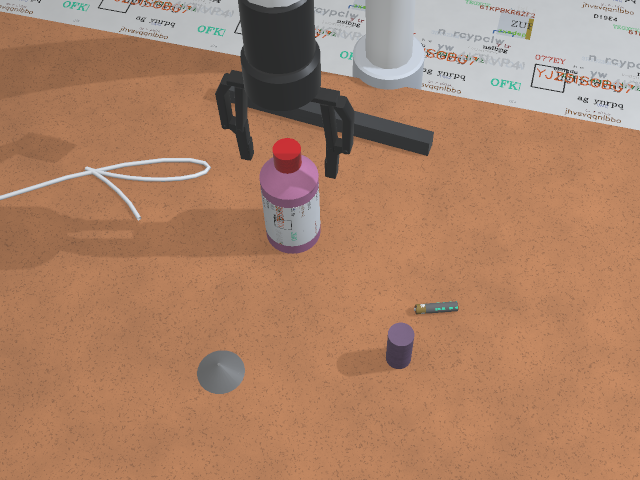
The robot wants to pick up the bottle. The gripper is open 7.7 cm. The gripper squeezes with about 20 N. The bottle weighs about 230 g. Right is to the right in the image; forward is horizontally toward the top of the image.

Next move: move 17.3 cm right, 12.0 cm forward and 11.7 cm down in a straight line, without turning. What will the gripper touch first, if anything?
The bottle
